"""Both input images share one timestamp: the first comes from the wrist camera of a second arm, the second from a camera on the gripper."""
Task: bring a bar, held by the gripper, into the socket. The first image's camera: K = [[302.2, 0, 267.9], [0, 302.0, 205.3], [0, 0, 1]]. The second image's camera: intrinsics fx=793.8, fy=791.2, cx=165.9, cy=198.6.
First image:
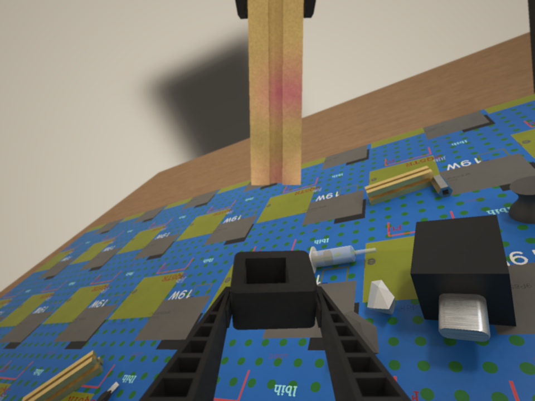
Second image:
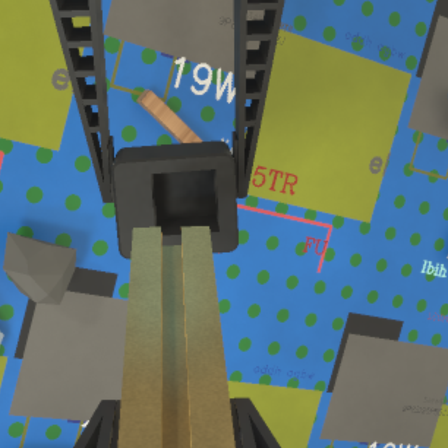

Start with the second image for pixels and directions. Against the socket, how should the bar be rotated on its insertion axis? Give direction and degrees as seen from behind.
Anticlockwise 3°
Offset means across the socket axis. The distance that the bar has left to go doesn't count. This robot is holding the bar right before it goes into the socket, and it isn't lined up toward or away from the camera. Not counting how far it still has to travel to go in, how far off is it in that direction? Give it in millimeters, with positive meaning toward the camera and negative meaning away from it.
-4.0 mm
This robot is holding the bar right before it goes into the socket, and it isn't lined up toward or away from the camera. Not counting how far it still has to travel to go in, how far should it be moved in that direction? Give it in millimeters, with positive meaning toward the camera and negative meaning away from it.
+4.0 mm
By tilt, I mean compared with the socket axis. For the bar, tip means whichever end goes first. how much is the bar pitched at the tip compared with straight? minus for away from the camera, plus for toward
+11°
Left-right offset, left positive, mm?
4.7 mm
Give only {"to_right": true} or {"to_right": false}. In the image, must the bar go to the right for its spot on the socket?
{"to_right": true}
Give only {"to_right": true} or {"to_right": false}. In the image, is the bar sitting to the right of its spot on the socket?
{"to_right": false}
